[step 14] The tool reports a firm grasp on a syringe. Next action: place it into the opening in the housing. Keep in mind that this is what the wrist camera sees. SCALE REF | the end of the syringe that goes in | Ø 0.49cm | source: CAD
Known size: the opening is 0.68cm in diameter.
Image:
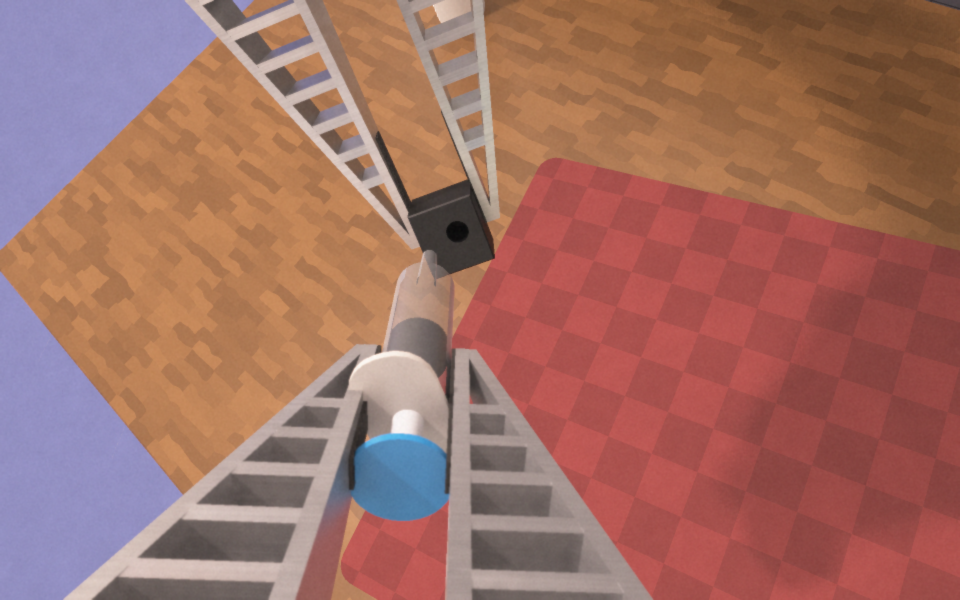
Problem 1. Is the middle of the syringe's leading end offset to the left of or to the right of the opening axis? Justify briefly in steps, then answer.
Tip at [429, 256], opening at [457, 231]
Gap along the axis ≈ 21.2 mm
Pushed straight in, it lands at [433, 231]
Its miss has a component of 23.9 px to the left
Scale that way ≈ 3.36 px/mm
Offset = 23.9 / 3.36 = 7.1 mm
=> left

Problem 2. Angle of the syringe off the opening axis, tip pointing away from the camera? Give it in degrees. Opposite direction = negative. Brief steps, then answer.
Tip at [429, 256]
50 mm back along its center line: [416, 356]
If it were straight, that would be at [416, 342]
The difference has a component of 14.2 px further from the camera
At about 4.3 px/mm, that's 14.2 / 4.3 = 3.3 mm
Its tail end leans asin(3.3 / 50) = 4° that way, so its tip points nearer to the camera
=> -4
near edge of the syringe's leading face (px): [430, 249]
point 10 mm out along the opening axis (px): [456, 243]
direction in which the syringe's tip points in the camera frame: [-0.01, -0.47, 0.88]
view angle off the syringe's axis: 25°
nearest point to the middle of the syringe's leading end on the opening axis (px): [456, 256]
